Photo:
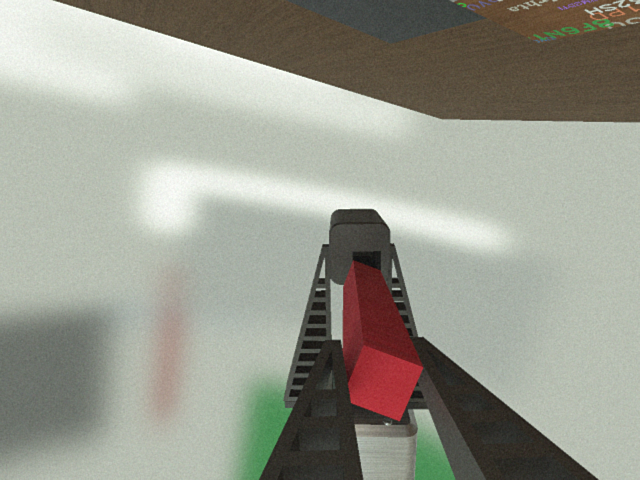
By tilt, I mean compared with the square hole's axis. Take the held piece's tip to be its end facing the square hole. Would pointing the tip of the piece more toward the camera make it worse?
No

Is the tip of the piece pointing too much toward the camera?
No

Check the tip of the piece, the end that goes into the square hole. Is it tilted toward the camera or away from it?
Away from it

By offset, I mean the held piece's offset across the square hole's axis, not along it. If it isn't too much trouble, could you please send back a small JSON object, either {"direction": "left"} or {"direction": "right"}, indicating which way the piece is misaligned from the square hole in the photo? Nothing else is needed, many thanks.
{"direction": "left"}

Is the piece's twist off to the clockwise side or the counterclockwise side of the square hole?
clockwise

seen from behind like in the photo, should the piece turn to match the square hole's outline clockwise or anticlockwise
anticlockwise

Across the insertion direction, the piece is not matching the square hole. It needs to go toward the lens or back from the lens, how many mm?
Toward the lens, 3 mm.

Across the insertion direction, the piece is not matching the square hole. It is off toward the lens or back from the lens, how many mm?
Back from the lens, 3 mm.

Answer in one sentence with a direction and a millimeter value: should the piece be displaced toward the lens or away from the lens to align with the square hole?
It should be displaced 3 mm toward the lens.

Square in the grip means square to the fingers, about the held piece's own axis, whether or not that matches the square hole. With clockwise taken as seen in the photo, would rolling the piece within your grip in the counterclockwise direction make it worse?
No
